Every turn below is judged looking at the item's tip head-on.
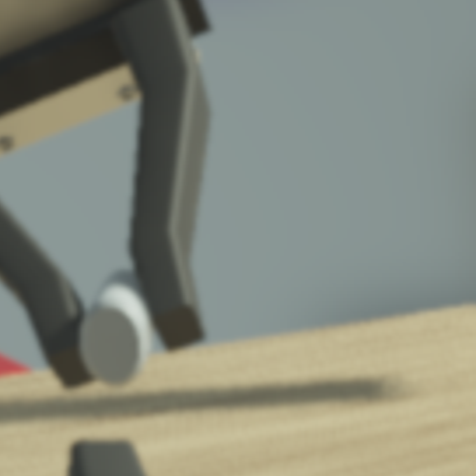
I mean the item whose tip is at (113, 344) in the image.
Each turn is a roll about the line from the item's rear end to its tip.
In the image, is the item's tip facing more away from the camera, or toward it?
toward

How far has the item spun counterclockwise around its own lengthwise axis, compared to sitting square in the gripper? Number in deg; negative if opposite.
-16
